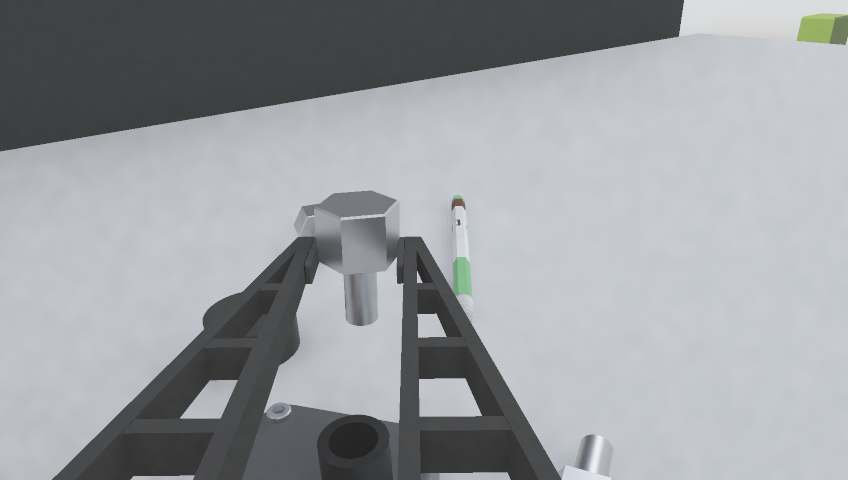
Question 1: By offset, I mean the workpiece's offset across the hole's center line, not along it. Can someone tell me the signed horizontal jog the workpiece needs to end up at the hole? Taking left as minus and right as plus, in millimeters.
-4.9 mm
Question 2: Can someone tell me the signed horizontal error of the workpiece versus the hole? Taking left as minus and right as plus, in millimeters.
+4.9 mm
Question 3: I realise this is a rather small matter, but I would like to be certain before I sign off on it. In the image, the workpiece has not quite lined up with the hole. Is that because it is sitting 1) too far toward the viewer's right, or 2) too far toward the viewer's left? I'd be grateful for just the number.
1
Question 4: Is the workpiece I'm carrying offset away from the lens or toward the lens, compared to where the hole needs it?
It's offset away from the lens.
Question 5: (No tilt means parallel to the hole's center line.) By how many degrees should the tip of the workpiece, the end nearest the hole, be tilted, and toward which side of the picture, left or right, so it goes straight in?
2° to the right
